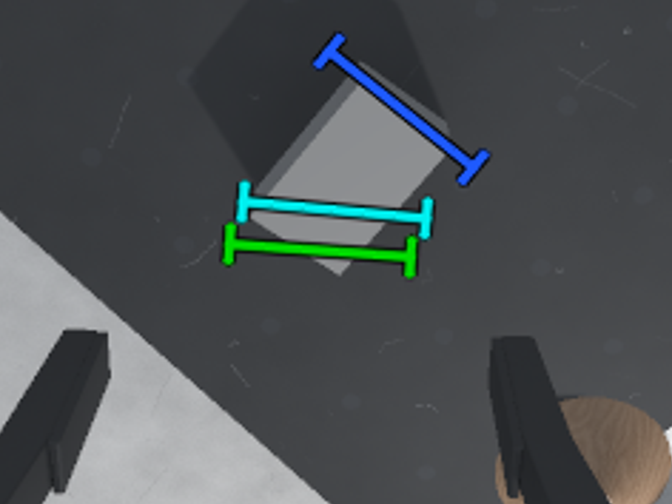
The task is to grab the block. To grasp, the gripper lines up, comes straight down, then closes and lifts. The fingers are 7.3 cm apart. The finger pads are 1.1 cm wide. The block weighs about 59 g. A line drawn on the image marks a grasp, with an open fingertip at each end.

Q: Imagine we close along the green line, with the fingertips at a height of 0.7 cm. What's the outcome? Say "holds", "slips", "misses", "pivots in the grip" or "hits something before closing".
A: slips
